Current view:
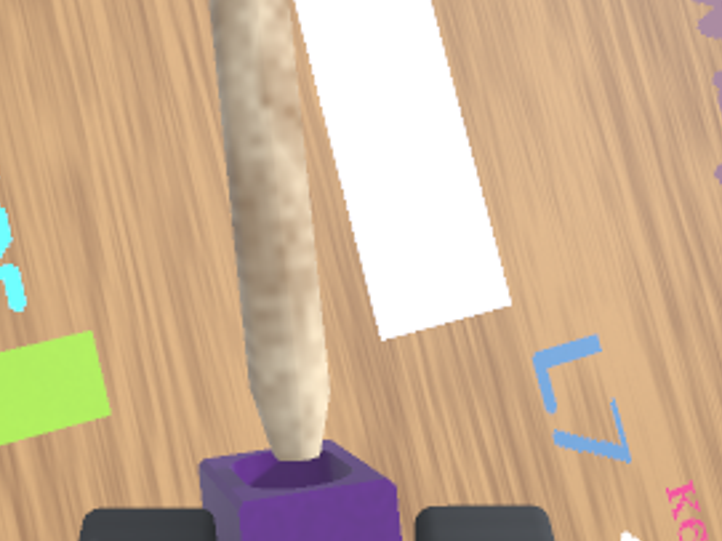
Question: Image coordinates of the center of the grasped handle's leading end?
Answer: (295, 451)
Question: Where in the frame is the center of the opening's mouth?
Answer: (290, 468)
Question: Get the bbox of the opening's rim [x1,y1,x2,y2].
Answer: [230, 449, 352, 489]
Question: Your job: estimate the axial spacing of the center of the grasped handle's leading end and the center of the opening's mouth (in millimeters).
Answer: 1.4 mm
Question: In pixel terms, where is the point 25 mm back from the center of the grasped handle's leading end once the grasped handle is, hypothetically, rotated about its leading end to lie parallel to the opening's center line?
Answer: (253, 59)
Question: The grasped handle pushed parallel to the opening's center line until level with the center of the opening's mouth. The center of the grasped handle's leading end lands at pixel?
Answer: (297, 474)
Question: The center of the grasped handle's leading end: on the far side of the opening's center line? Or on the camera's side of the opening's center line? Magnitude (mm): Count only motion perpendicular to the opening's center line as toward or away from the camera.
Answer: Camera's side, 2.0 mm
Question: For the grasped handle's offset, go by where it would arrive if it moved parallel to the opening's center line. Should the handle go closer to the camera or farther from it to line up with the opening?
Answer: Farther
